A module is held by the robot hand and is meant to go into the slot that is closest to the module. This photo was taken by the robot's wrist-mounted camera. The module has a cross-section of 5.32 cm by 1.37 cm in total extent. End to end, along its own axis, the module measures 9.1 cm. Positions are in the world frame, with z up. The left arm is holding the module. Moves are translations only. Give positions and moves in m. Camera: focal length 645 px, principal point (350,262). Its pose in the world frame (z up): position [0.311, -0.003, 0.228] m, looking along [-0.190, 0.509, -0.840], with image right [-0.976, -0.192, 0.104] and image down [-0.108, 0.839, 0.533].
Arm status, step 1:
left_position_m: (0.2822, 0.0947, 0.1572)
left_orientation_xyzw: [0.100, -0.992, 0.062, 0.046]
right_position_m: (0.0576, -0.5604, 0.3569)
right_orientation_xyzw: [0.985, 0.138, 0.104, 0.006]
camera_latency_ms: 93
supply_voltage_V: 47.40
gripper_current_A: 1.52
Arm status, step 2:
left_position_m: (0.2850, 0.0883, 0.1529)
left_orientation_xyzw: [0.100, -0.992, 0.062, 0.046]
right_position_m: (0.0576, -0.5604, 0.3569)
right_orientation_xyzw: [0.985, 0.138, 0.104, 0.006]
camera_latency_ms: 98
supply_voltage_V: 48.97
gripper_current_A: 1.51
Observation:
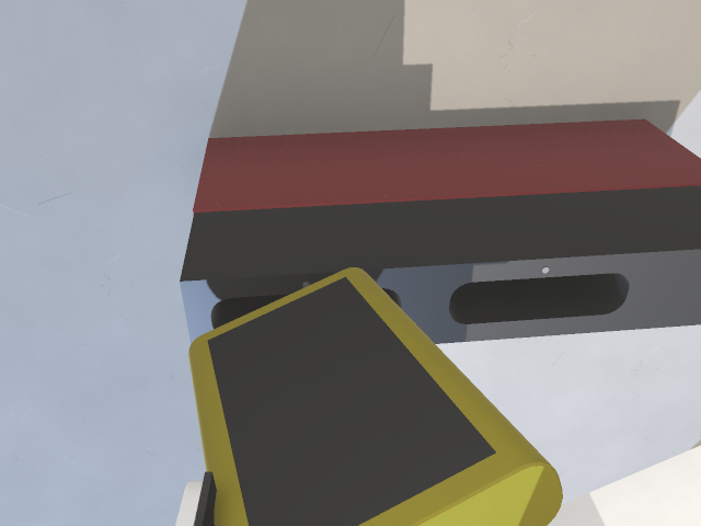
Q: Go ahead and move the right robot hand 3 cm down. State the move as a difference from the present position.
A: (0.0000, 0.0000, -0.0300)
